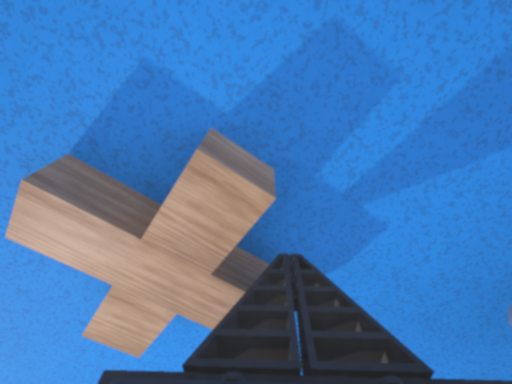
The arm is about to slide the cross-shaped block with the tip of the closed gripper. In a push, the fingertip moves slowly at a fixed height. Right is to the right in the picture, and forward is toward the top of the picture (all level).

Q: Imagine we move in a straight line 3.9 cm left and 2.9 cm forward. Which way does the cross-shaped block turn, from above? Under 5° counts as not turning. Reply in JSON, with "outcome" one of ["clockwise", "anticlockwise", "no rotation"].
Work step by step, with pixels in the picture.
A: The push goes from (289, 259) to (185, 197).
In the picture, it goes mostly left.
The center of mass is at (169, 259). Projected to the push's height, it's at (167, 264).
The push's line passes above the center of mass.
Pushing left, above the center of mass, turns it counterclockwise.
Answer: {"outcome": "anticlockwise"}

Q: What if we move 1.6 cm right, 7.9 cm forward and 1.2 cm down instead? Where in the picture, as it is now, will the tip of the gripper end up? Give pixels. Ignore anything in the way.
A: (354, 39)

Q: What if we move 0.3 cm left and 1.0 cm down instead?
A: (280, 244)

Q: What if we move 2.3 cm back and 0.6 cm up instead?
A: (287, 309)

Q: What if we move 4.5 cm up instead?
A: (302, 378)

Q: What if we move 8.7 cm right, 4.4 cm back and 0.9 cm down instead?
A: (453, 314)
